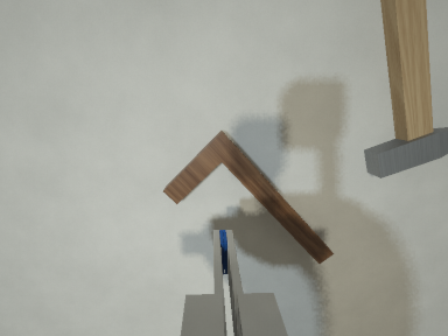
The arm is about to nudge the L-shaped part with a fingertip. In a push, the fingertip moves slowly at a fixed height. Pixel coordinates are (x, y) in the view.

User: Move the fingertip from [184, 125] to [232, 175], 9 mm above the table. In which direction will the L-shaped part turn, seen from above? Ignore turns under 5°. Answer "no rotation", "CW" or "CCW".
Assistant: no rotation
